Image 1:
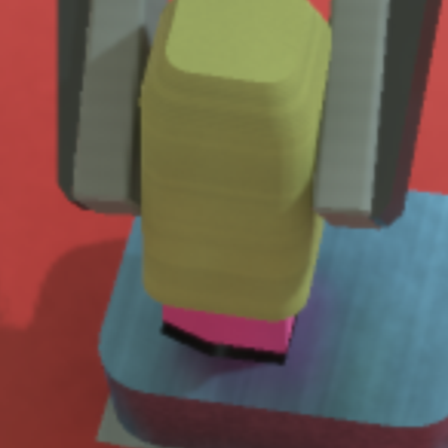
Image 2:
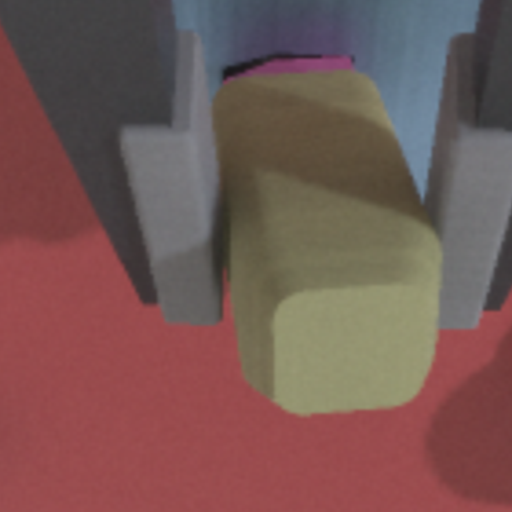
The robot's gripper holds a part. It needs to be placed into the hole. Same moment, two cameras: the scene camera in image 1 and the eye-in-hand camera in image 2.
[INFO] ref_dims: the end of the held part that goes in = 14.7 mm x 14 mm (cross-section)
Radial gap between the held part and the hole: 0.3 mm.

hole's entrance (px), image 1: (234, 305)
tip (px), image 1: (233, 297)
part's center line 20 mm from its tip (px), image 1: (234, 187)
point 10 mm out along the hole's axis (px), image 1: (223, 256)
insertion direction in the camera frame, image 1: [0.11, 0.57, 0.81]
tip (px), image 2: (285, 114)
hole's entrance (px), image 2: (285, 108)
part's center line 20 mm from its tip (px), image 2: (309, 199)
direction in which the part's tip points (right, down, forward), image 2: [-0.11, -0.59, 0.80]
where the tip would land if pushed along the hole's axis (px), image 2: (285, 107)
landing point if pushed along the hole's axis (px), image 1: (234, 304)

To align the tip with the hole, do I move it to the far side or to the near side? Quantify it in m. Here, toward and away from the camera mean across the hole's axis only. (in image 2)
0.000 m

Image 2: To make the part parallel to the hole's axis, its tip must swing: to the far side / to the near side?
near side

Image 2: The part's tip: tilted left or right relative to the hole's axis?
left

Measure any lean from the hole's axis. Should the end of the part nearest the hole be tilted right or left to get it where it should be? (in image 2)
right

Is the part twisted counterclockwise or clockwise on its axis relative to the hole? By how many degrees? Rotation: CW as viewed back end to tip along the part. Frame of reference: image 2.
3° counterclockwise

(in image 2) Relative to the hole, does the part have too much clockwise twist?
No.

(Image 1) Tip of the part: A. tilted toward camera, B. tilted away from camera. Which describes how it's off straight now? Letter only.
A

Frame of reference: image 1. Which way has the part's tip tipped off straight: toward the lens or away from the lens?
Toward the lens, by 2°.
